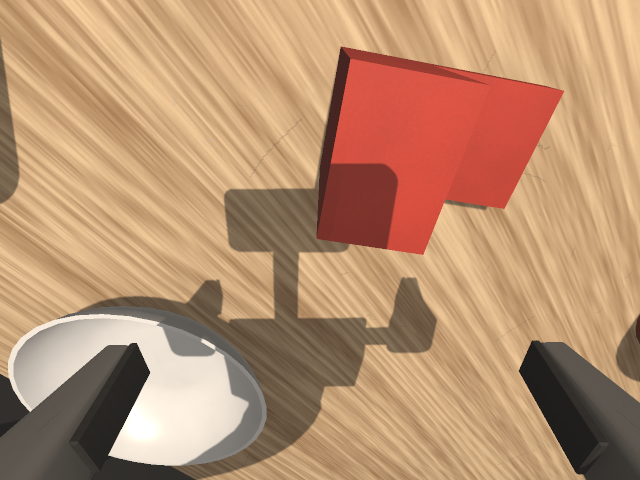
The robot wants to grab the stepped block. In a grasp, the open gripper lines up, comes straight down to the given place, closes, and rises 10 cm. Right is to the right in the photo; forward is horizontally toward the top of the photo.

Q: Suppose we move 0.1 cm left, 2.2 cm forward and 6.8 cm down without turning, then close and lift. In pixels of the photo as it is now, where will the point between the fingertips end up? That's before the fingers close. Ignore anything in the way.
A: (327, 189)

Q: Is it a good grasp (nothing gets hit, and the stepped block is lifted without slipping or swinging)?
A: Yes
